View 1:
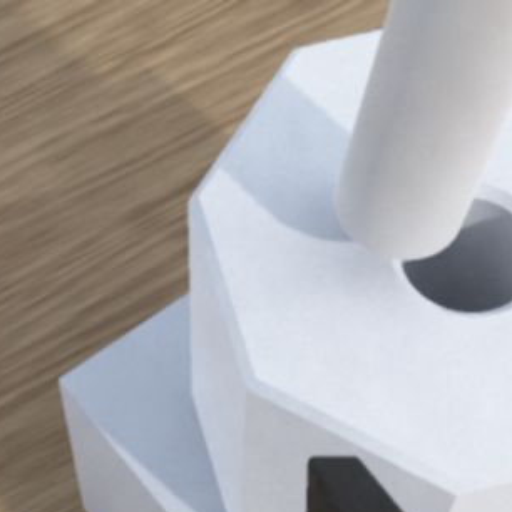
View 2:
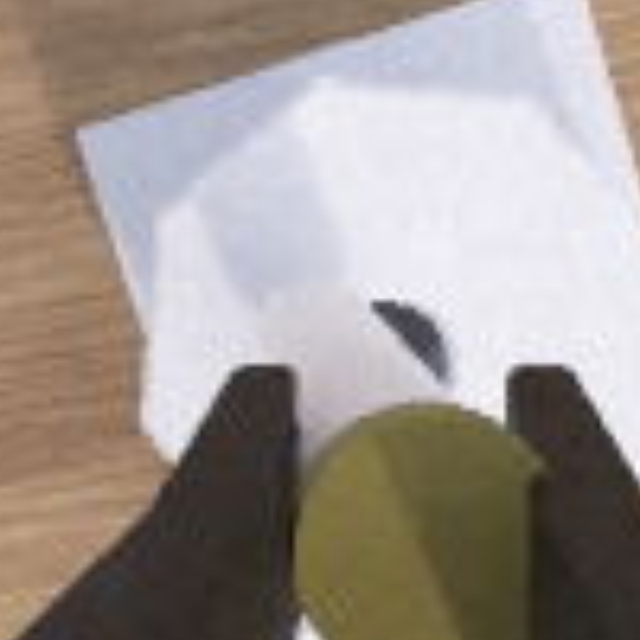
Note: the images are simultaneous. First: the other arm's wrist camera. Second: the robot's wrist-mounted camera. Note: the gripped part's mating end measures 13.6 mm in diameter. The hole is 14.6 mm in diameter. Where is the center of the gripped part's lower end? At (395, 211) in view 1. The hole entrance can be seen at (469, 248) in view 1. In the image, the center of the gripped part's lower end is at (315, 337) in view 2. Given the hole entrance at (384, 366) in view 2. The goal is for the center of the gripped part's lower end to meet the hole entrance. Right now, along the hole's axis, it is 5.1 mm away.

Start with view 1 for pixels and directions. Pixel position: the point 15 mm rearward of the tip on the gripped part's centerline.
(431, 115)
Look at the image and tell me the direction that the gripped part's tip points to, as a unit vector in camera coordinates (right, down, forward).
[-0.07, 0.43, 0.90]
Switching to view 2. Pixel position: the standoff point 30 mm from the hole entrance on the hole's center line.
(379, 410)
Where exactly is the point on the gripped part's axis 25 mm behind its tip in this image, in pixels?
(332, 368)
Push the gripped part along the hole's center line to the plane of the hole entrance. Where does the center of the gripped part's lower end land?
(318, 331)
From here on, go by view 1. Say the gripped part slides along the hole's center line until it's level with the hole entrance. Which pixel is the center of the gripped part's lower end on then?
(390, 239)
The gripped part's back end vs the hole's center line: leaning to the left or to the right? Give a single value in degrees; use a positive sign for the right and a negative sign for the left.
5
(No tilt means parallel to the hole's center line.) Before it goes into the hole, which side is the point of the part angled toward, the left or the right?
It's angled toward the left.
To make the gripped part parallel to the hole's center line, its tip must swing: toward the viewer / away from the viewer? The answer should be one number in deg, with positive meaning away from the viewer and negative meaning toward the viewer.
4
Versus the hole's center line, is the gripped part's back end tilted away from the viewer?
yes
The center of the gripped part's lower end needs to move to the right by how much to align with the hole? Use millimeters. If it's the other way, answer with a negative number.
8.4
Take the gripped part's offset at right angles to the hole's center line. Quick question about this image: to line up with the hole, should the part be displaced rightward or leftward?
It should be displaced rightward.
